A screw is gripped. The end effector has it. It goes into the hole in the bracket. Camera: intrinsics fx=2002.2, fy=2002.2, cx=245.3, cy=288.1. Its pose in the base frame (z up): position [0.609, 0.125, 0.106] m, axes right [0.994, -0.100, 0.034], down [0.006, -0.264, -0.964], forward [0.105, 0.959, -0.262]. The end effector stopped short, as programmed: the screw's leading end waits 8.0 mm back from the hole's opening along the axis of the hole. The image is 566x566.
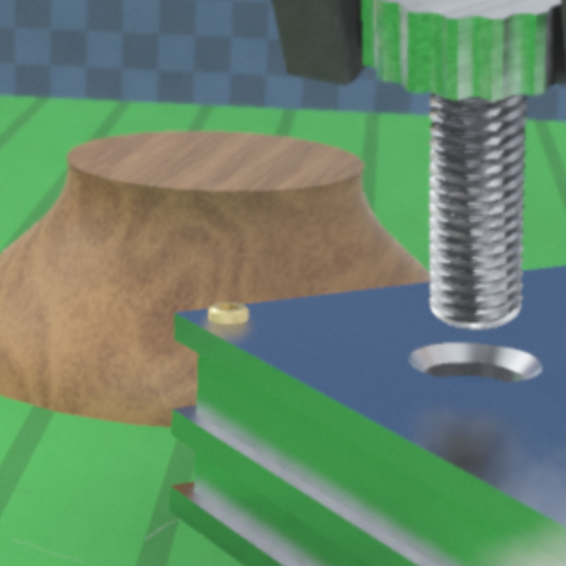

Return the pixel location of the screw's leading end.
(475, 306)
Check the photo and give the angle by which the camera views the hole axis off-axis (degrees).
73.0
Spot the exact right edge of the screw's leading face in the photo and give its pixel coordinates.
(520, 307)
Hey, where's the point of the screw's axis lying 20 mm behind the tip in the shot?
(477, 169)
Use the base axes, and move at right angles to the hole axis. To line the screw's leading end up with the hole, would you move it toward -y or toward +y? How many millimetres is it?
1.2 mm +y
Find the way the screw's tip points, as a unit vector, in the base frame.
[0.11, 0.28, -0.95]
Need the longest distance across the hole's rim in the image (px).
103
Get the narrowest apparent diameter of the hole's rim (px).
30
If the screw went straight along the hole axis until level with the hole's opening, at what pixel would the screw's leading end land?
(471, 365)
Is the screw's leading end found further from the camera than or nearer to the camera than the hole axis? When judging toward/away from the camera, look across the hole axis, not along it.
nearer
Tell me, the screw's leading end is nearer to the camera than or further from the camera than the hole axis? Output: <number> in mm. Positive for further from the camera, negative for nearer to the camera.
-1.4
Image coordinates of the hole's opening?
(475, 362)
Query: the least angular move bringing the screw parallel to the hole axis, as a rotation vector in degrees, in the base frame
[-16, 6, 0]
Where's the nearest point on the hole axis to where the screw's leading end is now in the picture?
(479, 303)
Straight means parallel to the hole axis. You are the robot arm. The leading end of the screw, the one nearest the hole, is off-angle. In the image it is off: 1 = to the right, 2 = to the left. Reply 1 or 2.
1
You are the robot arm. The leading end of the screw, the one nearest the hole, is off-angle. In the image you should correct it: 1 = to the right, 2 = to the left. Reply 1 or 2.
2
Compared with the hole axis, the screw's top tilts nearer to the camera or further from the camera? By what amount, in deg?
17.1 degrees nearer
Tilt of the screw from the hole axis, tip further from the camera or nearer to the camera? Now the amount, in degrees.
17.1 degrees further
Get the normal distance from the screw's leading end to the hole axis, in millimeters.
1.5
